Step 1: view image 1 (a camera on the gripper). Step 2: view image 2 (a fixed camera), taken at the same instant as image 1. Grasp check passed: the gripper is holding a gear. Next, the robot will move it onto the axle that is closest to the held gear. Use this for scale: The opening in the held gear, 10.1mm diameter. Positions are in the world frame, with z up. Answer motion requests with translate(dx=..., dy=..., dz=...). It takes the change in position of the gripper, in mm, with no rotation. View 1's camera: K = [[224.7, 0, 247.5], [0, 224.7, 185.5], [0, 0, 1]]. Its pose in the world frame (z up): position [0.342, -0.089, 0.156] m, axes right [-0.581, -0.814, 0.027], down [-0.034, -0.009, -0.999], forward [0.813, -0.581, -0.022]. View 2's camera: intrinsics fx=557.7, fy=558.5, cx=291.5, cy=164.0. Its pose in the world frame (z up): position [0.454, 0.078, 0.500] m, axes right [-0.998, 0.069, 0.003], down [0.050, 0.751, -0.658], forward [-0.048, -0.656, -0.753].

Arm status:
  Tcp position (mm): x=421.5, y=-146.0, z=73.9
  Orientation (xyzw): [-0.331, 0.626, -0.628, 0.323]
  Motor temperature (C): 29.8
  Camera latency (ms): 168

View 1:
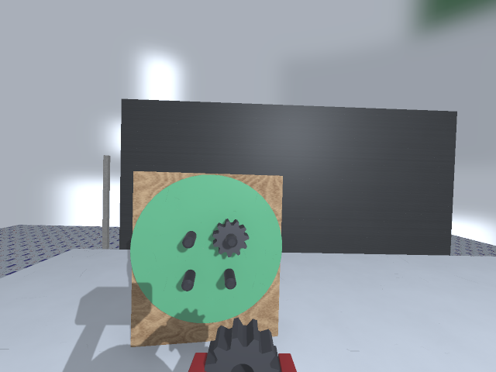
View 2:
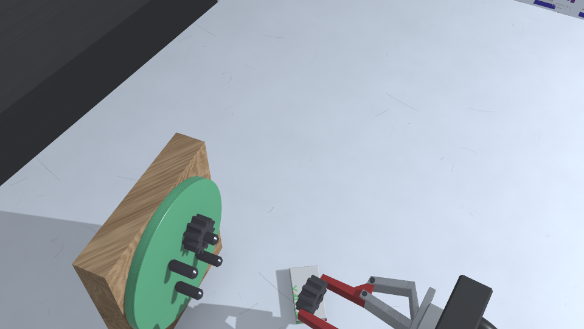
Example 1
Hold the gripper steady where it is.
translate(dx=0.0, dy=0.0, dz=0.0)
